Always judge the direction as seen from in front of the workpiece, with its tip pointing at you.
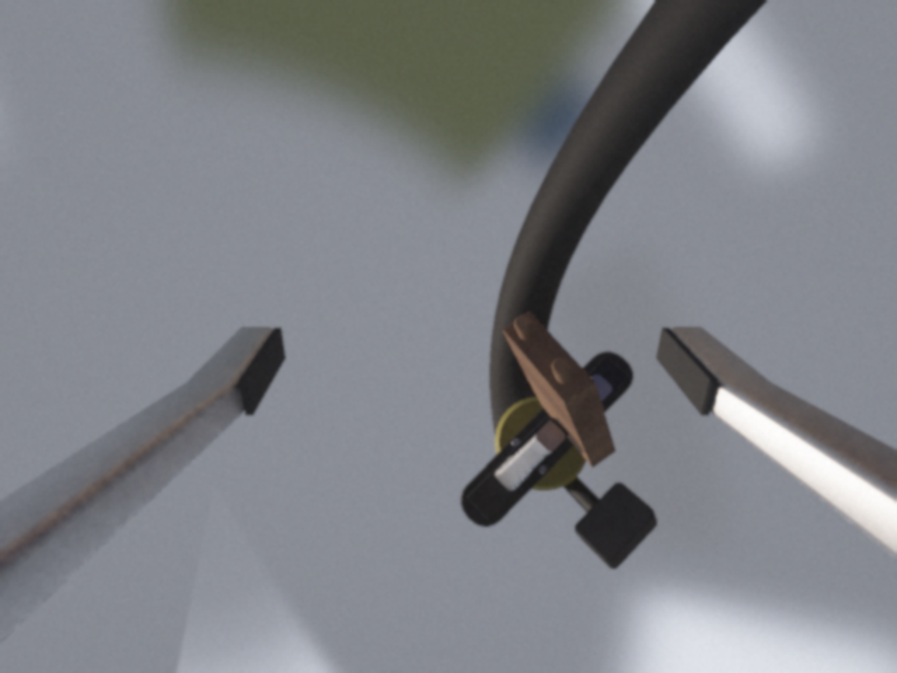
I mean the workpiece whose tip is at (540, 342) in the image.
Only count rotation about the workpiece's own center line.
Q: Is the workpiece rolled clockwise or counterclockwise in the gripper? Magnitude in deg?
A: 10.3° clockwise
